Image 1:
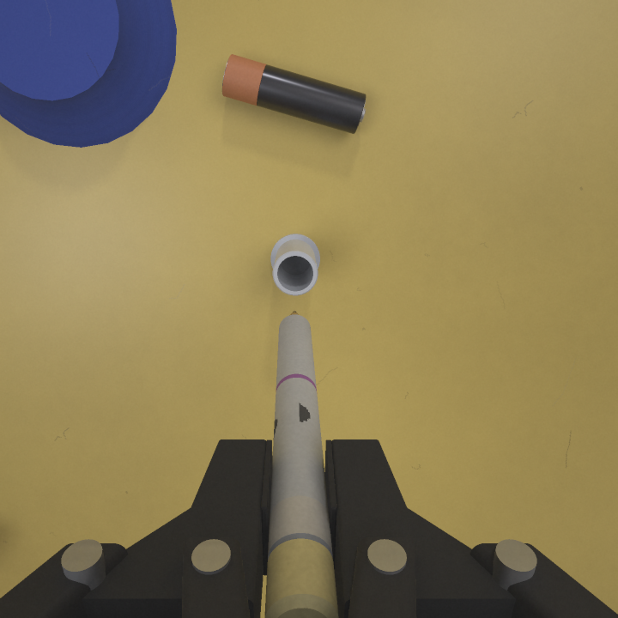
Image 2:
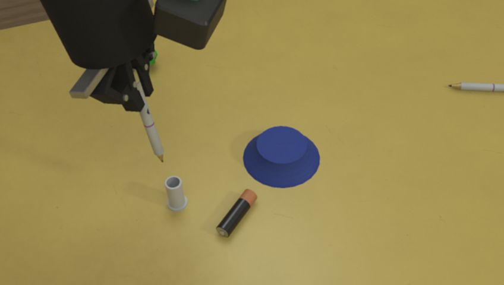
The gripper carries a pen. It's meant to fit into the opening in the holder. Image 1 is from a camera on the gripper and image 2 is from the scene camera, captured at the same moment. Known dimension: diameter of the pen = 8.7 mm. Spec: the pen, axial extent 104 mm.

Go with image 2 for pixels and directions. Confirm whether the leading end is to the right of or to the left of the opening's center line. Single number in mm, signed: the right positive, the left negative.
-5
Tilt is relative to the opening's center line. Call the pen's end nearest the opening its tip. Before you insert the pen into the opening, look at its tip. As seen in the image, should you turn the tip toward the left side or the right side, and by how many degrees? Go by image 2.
The left side, 4.9 degrees
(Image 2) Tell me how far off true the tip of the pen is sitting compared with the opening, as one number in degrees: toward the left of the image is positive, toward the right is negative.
-4.9°
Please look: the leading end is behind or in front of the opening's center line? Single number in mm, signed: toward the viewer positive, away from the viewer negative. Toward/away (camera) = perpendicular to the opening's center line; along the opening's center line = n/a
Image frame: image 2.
-4
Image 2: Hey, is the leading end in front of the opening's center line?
no
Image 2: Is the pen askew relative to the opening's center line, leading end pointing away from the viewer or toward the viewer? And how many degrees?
toward, 2.3°
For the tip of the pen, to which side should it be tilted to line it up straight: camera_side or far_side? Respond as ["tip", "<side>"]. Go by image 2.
["tip", "far_side"]
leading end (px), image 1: x=294, y=312
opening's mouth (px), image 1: x=295, y=273
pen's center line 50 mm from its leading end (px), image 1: x=296, y=395
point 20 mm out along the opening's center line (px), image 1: x=295, y=286
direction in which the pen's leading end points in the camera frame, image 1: [-0.02, -0.35, 0.94]
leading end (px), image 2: x=162, y=162
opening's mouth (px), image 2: x=173, y=182
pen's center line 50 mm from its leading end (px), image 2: x=148, y=122
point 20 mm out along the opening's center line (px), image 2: x=170, y=168
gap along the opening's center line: 27 mm
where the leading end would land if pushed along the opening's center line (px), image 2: x=166, y=180
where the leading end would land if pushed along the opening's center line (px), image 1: x=294, y=292
